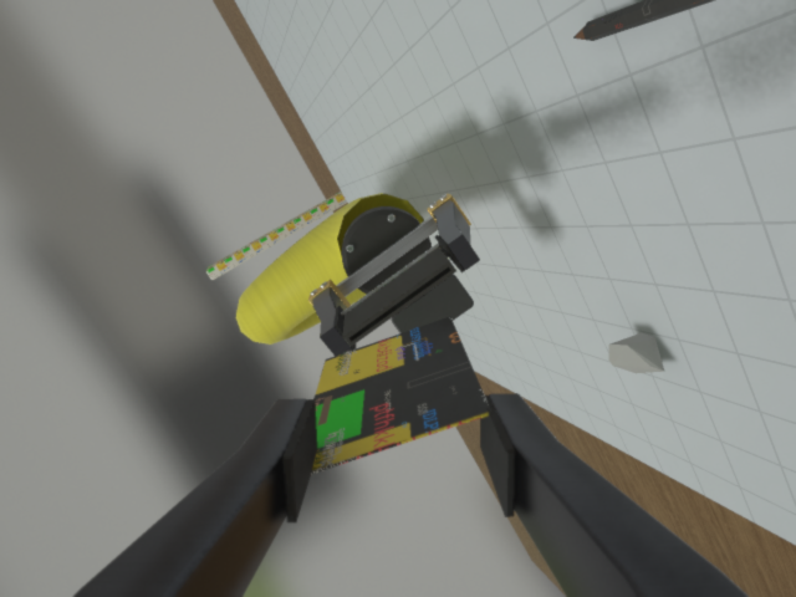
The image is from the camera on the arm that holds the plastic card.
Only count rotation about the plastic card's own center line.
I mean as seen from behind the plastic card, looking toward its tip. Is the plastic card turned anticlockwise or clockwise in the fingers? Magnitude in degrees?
Anticlockwise, 18.2°
